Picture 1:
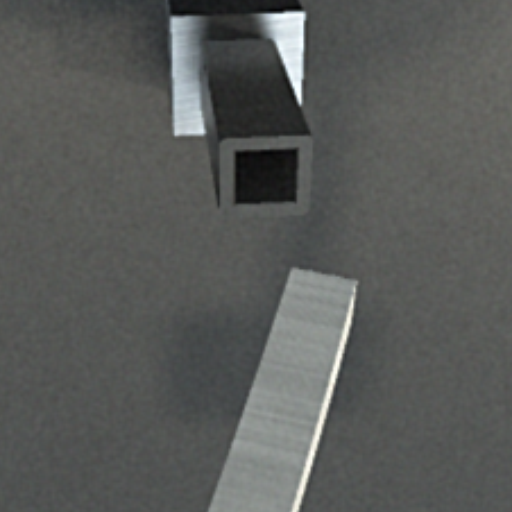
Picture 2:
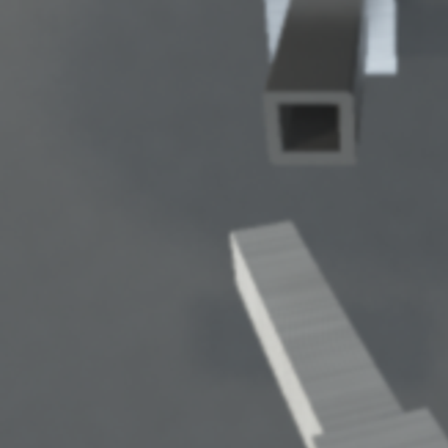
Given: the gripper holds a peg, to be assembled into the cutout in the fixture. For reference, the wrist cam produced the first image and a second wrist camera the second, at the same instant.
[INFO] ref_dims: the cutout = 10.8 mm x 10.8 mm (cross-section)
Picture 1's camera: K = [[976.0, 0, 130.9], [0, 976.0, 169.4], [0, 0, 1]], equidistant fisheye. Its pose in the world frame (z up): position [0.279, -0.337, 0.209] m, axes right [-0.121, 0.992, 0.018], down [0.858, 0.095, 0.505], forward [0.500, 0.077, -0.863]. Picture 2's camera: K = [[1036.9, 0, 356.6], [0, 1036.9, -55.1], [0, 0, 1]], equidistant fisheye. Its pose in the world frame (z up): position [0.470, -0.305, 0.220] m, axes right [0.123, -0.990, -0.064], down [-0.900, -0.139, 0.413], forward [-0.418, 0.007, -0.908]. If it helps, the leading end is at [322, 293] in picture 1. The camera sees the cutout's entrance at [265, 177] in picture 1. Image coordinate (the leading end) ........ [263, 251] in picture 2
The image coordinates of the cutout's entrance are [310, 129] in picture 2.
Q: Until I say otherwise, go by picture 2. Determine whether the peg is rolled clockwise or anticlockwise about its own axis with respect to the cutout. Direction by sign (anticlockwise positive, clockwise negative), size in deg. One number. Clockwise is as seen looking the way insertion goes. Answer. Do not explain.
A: 0.0
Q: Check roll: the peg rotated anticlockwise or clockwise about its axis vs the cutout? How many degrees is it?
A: 0.0 deg
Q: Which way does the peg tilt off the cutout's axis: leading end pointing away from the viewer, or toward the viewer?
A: away
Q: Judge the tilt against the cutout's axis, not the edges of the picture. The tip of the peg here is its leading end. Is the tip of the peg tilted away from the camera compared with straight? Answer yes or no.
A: yes
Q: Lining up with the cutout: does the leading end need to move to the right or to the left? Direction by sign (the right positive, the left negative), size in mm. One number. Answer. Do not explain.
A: 4
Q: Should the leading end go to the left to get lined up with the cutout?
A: no
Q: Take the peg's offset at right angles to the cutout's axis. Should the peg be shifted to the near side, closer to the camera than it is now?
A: Yes
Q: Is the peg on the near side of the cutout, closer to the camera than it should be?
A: No
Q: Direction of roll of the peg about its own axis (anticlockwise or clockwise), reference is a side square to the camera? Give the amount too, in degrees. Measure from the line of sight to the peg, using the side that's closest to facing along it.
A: 16.8 deg clockwise
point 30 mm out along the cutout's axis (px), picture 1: [292, 281]
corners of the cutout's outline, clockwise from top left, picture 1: [235, 152], [297, 149], [294, 202], [234, 205]
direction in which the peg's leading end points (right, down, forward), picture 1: [0.34, -0.65, 0.68]
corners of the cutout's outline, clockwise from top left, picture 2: [278, 104], [338, 104], [341, 153], [282, 153]
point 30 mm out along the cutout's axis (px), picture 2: [290, 236]
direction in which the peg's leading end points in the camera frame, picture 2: [-0.30, -0.19, 0.93]
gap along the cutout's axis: 34 mm
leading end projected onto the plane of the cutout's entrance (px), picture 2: [288, 130]
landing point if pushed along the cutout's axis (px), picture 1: [287, 175]
